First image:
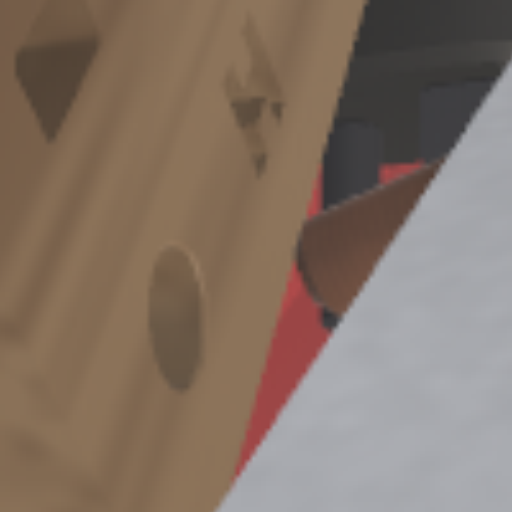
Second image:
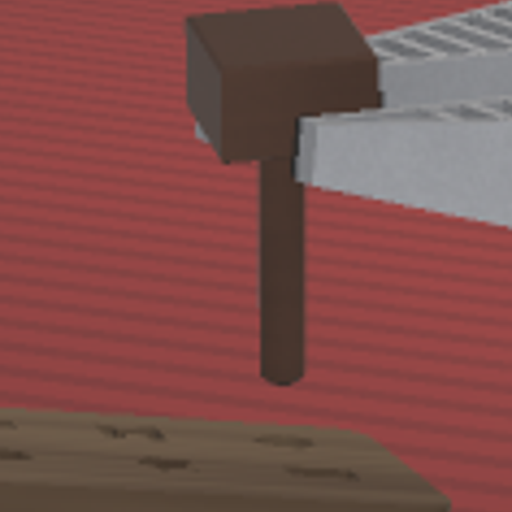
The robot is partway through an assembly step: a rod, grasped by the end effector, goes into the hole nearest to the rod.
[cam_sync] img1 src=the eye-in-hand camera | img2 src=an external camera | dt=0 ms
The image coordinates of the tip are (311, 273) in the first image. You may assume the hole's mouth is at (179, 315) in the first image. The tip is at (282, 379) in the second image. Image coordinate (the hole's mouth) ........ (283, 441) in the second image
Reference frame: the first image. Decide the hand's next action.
Swing the rod's tail end 16 deg down in the image, pivoting on its tip. Move the rod 1.2 mm down in the image. Then push it straight in.
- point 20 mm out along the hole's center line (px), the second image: (305, 254)
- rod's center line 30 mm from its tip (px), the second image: (282, 115)
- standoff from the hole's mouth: 6.7 mm
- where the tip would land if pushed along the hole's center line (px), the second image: (275, 441)
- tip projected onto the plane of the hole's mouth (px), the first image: (180, 289)
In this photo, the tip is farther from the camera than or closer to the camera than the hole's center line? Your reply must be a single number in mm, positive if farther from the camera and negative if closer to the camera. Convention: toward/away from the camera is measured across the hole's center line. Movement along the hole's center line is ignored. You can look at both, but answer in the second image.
-0.9
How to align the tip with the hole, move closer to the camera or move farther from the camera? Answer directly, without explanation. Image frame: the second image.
farther
